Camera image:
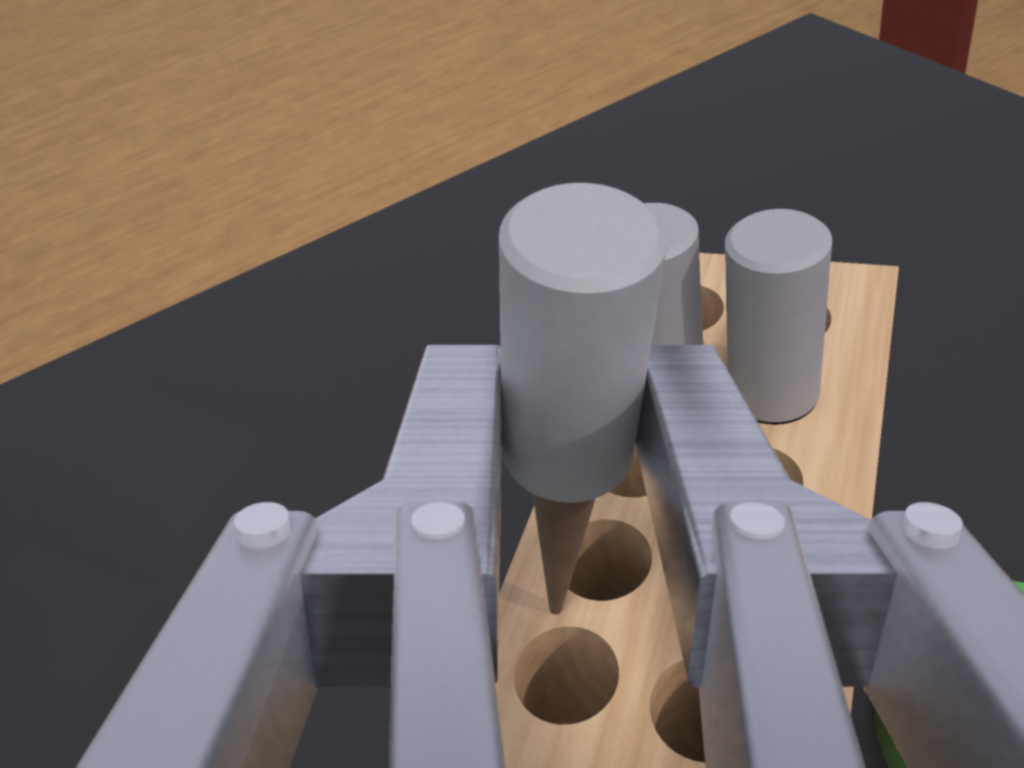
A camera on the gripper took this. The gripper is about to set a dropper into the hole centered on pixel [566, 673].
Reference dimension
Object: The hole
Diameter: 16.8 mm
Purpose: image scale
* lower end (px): (555, 608)
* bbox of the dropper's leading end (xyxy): [549, 603, 562, 614]
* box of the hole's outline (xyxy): [514, 626, 618, 724]
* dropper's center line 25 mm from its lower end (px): (561, 526)
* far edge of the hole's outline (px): (553, 628)
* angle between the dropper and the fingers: 70 degrees
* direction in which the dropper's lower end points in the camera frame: [0.00, 0.66, 0.75]
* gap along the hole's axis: 0.04 cm
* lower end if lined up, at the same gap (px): (565, 672)
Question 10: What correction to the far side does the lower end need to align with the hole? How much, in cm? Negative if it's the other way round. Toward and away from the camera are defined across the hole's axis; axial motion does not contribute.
-1.16
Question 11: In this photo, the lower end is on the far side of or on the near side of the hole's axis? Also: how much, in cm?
far side, 1.16 cm
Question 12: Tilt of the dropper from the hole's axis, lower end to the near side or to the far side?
far side
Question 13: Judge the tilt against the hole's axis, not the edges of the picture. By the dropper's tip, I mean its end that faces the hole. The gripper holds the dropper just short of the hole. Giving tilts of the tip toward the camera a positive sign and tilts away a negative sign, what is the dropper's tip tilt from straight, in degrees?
-6°
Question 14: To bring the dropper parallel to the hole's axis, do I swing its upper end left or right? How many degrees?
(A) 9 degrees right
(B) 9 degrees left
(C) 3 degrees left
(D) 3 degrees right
B
